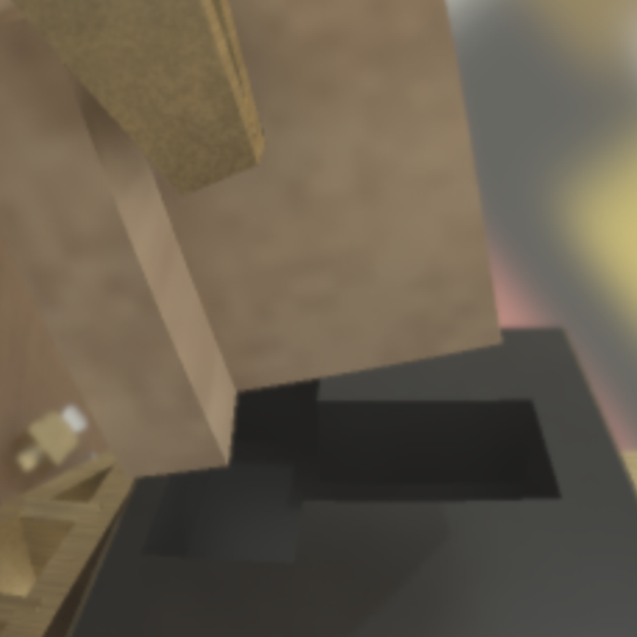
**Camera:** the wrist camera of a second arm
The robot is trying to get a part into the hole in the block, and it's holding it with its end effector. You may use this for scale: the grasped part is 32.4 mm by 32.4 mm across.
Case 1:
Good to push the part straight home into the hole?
Not yet. Tilt the part's back end 12 degrees to the right and 14 degrees further from the camera, pivoting on its leading end. Roll it 2 degrees clockwise, as seen from its back end. Shift the part 0.42 cm to the right. Then guide it straight in.
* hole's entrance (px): [363, 446]
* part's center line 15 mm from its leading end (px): [276, 188]
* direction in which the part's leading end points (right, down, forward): [0.20, 0.85, 0.50]
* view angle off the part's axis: 53 degrees
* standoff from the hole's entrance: 1.33 cm
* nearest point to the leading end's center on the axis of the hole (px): [363, 325]
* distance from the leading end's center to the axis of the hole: 0.42 cm
